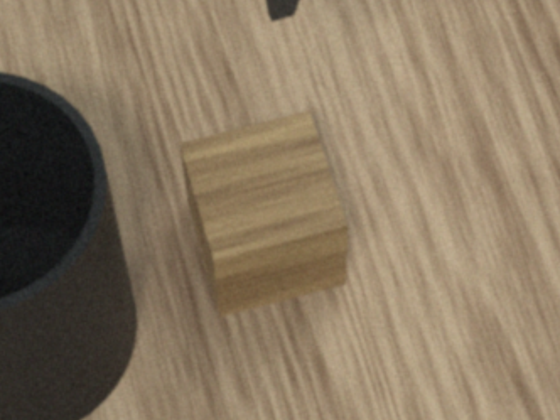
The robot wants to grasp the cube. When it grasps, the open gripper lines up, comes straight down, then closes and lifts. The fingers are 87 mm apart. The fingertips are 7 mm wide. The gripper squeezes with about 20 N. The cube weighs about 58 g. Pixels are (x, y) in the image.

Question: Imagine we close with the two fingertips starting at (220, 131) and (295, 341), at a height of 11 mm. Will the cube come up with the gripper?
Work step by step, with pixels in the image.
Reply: Way in: clear.
The fingers overlap it by 35 mm from their tips.
Width at the pads: 45 mm
Once gripped, the pads press on it head-on.
Weight: about 58 g
Center of mass: (264, 215), 3 mm horizontally from the middle of where it's gripped
The pads can hold that.
Answer: Yes
